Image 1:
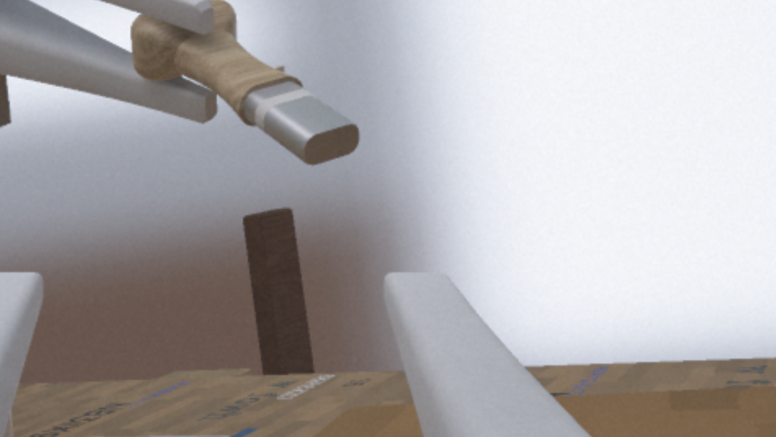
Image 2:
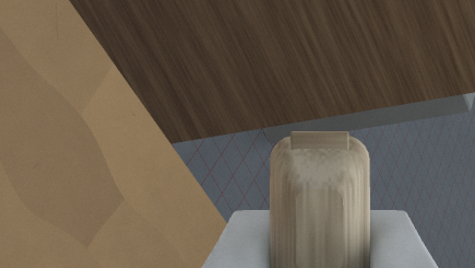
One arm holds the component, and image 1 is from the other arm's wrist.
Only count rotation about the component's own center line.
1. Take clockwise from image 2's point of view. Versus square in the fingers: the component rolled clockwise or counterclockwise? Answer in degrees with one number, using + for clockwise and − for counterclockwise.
0
